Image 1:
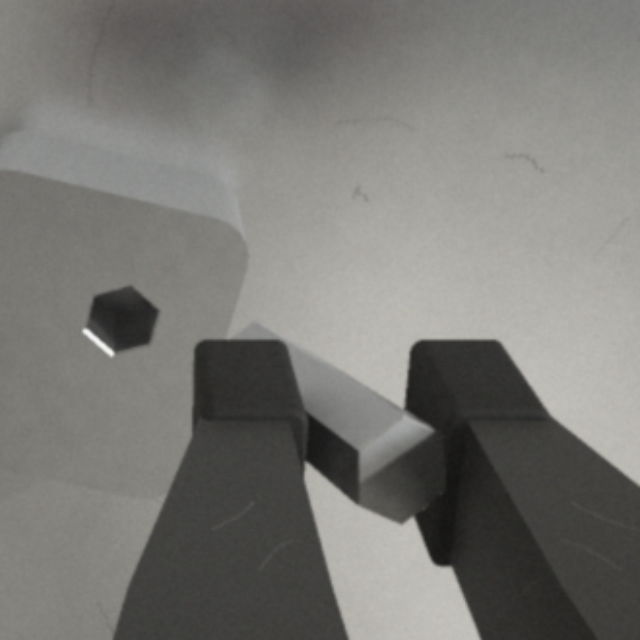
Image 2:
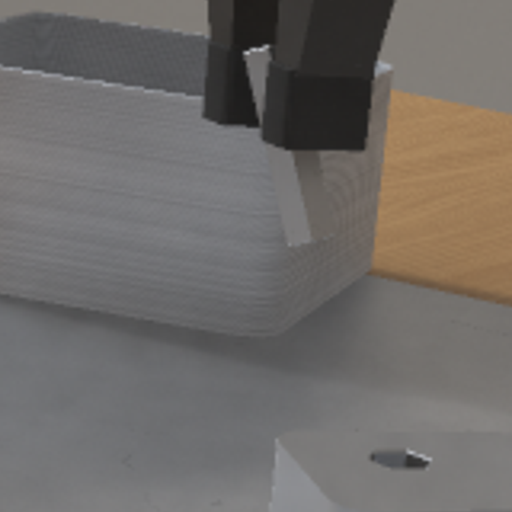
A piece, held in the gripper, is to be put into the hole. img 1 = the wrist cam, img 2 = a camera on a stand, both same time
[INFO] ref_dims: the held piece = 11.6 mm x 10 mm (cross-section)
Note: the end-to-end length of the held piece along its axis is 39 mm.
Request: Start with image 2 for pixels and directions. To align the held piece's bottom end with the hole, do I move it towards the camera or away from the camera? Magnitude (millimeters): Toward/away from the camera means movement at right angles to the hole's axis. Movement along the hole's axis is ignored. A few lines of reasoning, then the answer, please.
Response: Image 2: leading end at (312, 240), hole at (400, 459)
Image 1: leading end at (254, 362), hole at (122, 321)
Let g be the gap along the axis, d the offset away from image 2's camera, and s the offset to the right in image 2
s ≈ -22.4 mm
In image 2 it looks 41.6 mm out along the axis: 0.95 g + 0.3 d + 0.01 s = 41.6
In image 1 it looks 18.2 mm across the axis (right is positive): 0.87 d - 0.49 s = 18.2
Solving: g = 41.4 mm, d = 8.3 mm
So: 8.3 mm towards
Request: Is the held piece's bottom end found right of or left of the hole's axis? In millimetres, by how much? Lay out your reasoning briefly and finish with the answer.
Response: Leading end at (312, 240), hole at (400, 459)
Gap along the axis ≈ 41.2 mm
Pushed straight in, it lands at (293, 435)
Its miss has a component of 108.9 px left
Scale that way ≈ 4.87 px/mm
Offset = 108.9 / 4.87 = 22.4 mm
So: 22.4 mm left
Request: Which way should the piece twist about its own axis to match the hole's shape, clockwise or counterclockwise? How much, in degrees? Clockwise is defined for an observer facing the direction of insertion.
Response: 14 degrees clockwise
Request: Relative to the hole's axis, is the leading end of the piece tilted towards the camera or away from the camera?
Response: Towards
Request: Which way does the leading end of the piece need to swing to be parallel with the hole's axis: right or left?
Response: Left
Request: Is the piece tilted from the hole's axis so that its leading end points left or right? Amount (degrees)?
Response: 19 degrees right
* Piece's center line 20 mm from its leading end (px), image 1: (320, 410)
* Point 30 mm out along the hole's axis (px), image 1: (115, 410)
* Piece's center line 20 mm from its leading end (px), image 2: (289, 140)
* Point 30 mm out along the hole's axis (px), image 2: (416, 316)
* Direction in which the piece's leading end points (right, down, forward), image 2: [0.21, 0.95, 0.23]
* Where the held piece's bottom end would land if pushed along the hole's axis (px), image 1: (233, 246)
